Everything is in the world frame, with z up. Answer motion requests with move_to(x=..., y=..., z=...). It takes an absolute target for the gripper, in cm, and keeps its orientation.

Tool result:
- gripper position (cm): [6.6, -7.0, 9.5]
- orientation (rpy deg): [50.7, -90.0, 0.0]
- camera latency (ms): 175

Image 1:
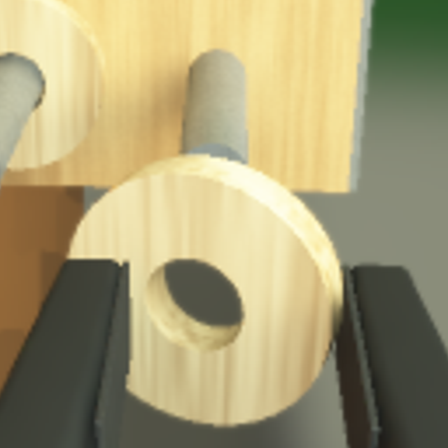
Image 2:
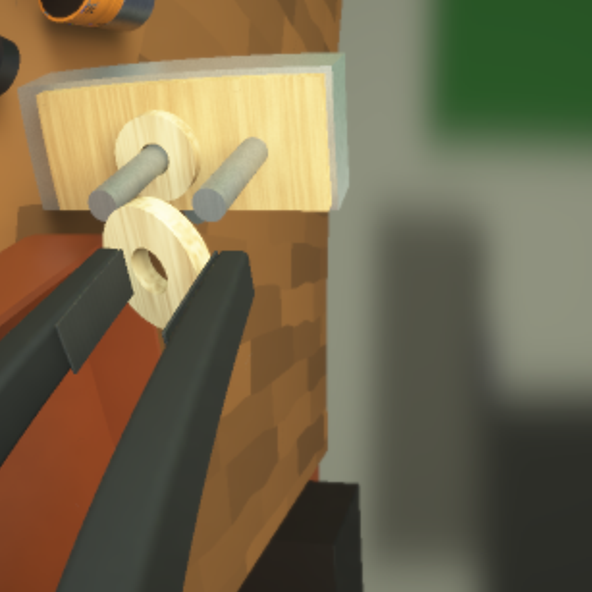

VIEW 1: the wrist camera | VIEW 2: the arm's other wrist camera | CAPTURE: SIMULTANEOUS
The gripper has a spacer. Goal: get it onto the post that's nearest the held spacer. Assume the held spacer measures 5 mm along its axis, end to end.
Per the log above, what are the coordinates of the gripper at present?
[6.6, -7.0, 9.5]

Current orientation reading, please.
[50.7, -90.0, 0.0]
